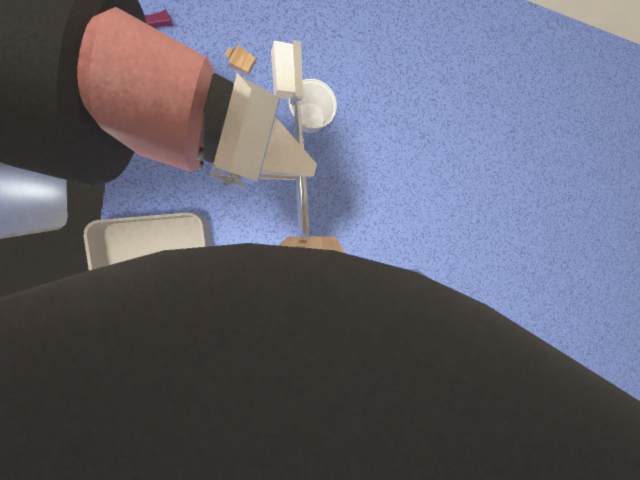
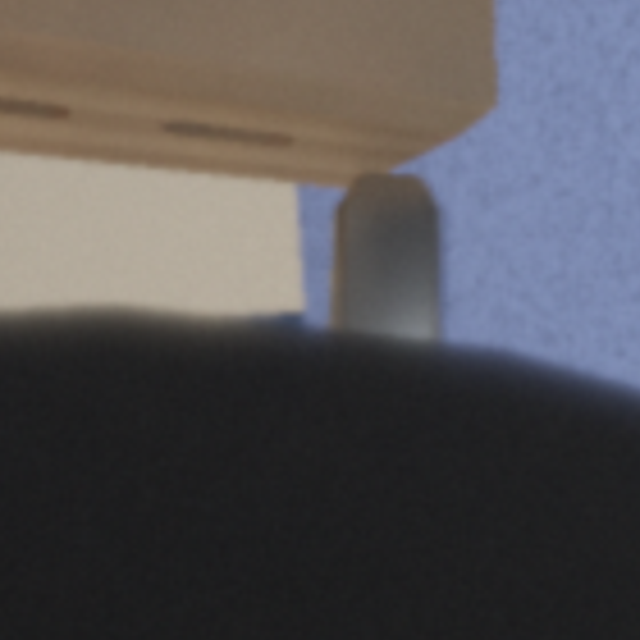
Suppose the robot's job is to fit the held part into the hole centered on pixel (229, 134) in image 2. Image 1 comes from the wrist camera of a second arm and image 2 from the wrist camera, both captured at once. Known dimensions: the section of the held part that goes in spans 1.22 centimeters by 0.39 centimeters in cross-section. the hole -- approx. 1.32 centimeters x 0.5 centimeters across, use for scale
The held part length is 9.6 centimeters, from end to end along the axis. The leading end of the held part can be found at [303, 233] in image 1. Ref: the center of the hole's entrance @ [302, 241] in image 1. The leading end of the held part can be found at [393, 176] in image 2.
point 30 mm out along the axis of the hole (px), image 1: [301, 181]
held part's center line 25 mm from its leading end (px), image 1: [301, 189]
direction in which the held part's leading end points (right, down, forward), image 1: [0.04, 0.98, 0.19]
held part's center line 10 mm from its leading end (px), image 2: [389, 270]
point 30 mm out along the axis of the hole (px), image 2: [223, 444]
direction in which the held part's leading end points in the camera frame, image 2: [0.03, -0.99, 0.15]
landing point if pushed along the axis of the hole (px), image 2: [393, 154]
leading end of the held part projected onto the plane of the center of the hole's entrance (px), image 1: [303, 237]
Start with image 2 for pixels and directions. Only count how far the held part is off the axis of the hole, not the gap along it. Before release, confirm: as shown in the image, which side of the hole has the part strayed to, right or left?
Right
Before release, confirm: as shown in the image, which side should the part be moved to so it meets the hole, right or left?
Left
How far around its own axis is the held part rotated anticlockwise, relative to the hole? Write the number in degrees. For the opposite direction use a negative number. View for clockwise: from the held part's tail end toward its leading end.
20
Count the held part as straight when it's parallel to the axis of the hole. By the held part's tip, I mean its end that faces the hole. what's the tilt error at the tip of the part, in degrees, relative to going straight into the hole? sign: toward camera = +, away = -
-3°
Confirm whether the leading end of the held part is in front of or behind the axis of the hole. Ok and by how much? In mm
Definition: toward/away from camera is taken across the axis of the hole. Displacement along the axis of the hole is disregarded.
5.5 mm behind
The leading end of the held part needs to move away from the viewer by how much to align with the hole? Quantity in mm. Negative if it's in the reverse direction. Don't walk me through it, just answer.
-5.5
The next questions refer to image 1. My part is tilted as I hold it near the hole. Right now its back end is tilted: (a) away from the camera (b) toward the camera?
b
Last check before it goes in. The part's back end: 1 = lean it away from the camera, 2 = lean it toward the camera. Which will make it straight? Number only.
1
